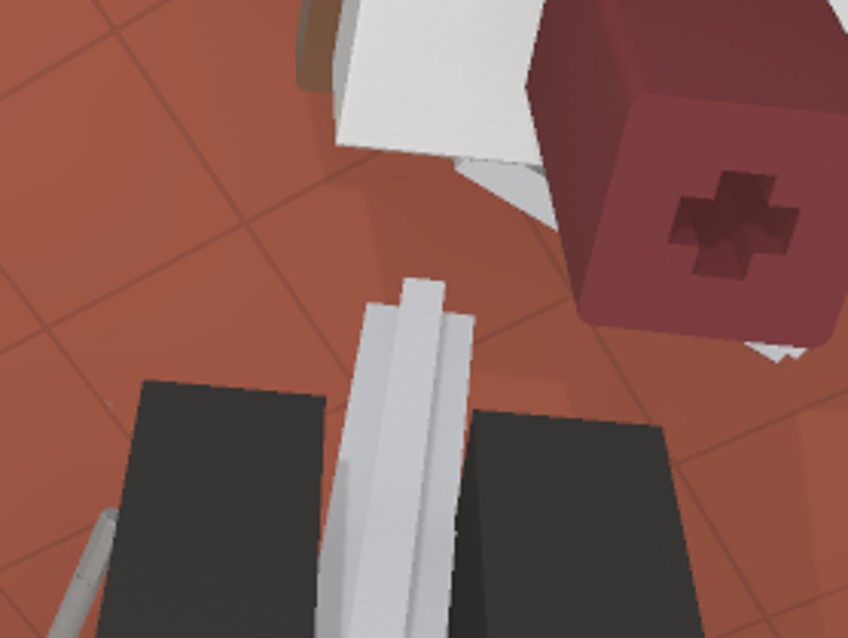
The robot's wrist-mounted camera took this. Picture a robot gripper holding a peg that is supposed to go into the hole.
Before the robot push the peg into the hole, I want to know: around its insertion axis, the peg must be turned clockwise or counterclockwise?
Clockwise
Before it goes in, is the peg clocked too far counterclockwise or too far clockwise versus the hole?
counterclockwise
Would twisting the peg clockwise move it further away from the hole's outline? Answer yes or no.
No
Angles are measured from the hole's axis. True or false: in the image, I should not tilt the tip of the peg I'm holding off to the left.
False
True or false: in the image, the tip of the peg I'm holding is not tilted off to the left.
True
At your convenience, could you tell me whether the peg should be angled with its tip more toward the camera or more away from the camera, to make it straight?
Toward
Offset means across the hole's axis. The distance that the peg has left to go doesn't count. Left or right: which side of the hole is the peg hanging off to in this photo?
left
